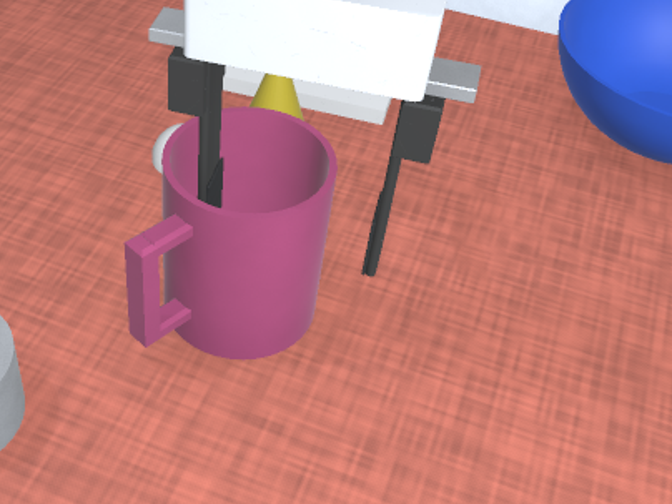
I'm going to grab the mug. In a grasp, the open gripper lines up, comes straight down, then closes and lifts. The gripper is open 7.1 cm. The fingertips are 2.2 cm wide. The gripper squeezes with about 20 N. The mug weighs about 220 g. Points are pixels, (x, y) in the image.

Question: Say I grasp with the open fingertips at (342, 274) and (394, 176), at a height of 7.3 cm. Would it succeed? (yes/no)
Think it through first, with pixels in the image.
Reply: Way in: clear.
Between the pads: nothing. They close 0.7 cm to the side of it.
Answer: no
